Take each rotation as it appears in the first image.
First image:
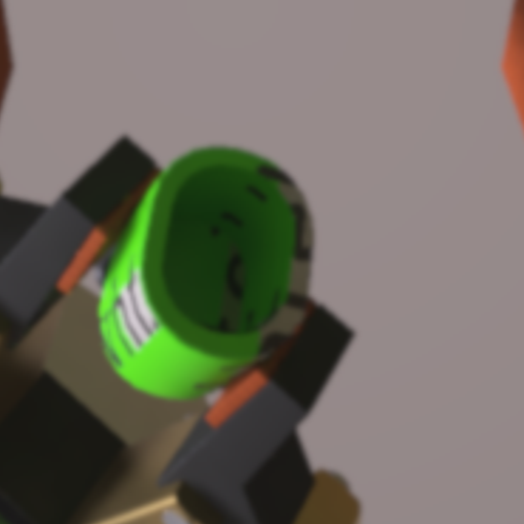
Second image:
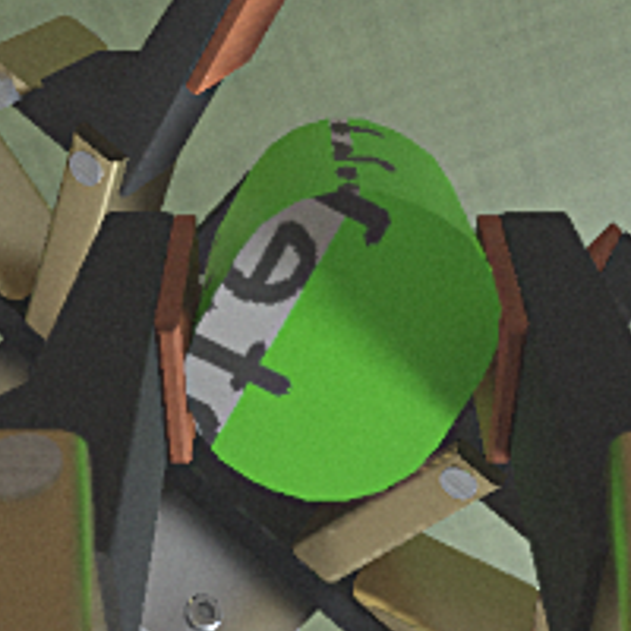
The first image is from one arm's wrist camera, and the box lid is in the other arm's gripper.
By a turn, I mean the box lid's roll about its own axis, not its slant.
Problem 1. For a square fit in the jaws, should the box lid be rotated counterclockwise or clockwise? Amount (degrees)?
Clockwise, 29 deg
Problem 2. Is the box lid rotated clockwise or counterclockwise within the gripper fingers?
Counterclockwise
